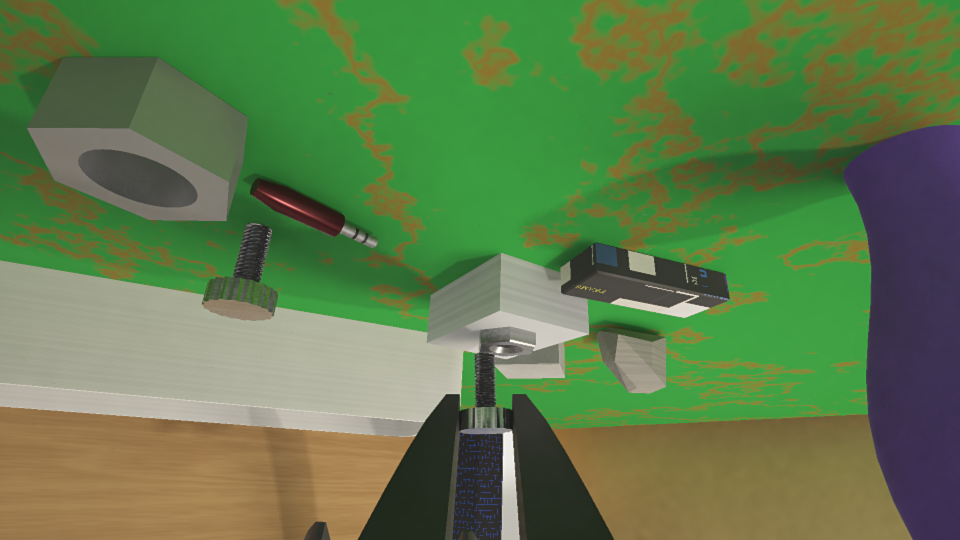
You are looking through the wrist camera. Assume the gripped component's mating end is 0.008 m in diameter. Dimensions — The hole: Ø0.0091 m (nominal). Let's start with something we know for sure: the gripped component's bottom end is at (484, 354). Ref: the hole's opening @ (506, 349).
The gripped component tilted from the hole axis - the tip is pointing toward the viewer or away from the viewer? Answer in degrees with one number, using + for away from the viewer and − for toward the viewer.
1

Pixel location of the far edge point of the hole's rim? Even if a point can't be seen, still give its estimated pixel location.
(506, 352)

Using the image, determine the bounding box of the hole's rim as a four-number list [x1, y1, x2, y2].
[494, 346, 518, 352]

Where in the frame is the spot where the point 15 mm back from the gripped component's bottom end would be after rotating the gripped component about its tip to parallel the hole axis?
(483, 395)

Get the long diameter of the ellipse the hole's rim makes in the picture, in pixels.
25

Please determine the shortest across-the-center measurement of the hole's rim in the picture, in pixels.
6

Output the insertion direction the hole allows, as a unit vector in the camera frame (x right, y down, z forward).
[0.04, -0.92, 0.40]

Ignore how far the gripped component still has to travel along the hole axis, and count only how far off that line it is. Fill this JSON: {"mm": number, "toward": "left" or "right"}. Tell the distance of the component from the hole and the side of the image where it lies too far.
{"mm": 8, "toward": "left"}

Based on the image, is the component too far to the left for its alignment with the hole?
Yes

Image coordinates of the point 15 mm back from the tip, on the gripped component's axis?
(485, 395)

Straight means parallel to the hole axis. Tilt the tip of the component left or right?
Right

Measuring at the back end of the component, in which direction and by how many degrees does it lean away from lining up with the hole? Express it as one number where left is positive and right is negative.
-3°

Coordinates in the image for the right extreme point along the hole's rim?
(518, 349)

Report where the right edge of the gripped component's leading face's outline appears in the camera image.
(495, 354)

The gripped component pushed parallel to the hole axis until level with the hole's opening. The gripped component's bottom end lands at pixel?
(484, 351)

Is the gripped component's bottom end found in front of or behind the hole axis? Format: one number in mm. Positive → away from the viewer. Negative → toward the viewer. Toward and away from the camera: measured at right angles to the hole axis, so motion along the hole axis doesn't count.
3

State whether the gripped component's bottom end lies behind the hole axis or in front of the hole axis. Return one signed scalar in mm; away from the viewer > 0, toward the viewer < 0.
3

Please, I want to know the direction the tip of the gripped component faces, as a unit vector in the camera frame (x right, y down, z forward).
[-0.02, -0.91, 0.41]

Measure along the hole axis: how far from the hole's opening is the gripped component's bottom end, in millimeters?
1 mm
